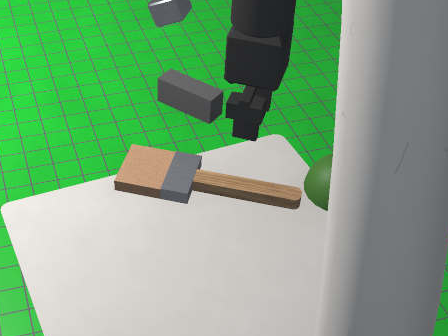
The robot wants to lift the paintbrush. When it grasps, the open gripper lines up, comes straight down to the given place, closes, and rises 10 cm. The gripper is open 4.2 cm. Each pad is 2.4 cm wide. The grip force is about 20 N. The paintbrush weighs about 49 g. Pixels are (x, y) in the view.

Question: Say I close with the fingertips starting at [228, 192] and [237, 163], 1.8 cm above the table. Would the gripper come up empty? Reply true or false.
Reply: true
